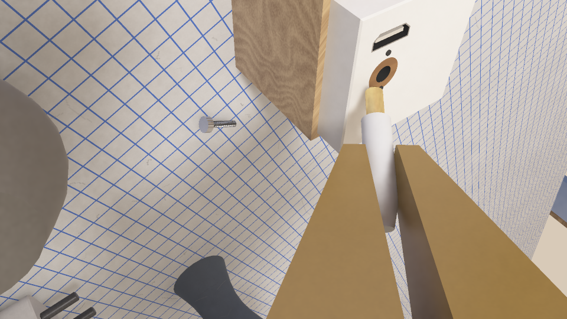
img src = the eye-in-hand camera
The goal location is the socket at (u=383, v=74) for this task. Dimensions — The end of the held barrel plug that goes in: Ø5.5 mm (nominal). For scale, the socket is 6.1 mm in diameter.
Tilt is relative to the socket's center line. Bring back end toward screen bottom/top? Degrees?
Toward screen top, 36°
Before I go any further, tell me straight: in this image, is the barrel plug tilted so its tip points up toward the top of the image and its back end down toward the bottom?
Yes
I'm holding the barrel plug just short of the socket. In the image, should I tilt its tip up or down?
Down
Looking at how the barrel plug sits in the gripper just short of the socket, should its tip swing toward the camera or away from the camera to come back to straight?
Its tip should swing 16° toward the camera.
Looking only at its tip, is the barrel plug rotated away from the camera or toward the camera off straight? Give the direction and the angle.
Away from the camera, 16°
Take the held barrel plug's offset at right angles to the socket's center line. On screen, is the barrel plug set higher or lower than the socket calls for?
lower
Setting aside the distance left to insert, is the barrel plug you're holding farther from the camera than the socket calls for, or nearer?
Nearer
